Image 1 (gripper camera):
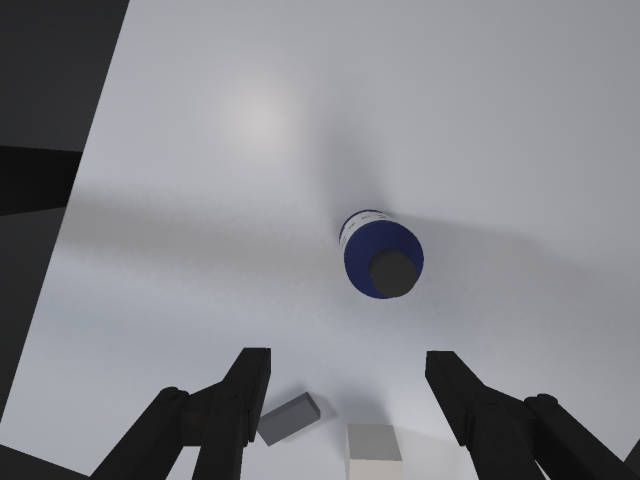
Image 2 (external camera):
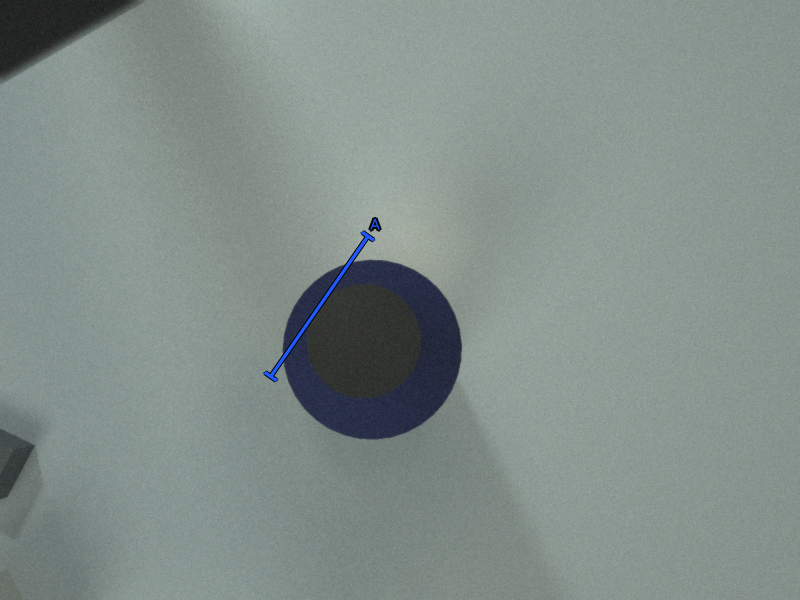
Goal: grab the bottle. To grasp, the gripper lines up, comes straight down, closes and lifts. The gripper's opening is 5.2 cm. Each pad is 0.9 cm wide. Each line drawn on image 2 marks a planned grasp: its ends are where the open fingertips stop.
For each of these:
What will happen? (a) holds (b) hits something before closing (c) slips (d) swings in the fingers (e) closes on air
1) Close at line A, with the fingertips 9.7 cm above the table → c
